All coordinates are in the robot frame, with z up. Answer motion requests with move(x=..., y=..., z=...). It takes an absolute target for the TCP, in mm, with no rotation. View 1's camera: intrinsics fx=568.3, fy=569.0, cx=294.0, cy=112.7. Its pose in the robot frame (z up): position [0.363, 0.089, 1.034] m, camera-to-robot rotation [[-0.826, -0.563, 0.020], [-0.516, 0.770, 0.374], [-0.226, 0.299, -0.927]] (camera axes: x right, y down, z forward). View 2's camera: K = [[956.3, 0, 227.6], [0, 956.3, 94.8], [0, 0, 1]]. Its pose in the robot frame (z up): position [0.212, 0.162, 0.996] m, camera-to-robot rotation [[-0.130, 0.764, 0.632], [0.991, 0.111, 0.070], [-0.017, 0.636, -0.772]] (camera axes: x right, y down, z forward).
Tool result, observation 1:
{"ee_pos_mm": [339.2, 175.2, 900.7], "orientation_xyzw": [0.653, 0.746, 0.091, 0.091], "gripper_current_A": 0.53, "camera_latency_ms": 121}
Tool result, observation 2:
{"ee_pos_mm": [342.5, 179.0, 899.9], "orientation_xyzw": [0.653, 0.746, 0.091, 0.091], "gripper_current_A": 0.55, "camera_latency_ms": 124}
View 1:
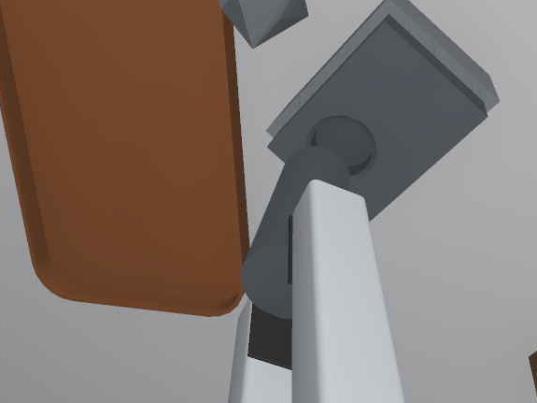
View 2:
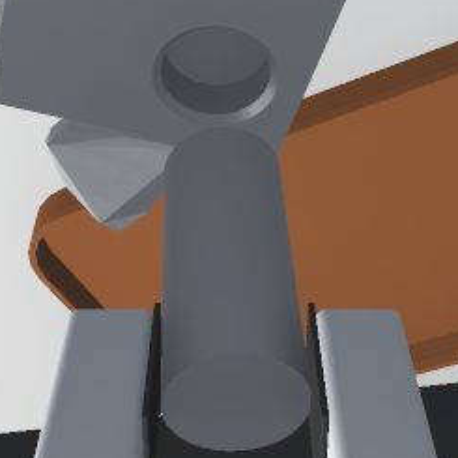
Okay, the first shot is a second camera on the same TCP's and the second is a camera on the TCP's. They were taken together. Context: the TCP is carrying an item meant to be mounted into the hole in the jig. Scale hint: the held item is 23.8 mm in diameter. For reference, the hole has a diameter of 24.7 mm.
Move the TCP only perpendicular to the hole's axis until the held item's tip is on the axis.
move(x=338.8, y=176.4, z=899.9)
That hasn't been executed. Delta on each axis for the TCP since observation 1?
[3.3, 3.8, -0.8]
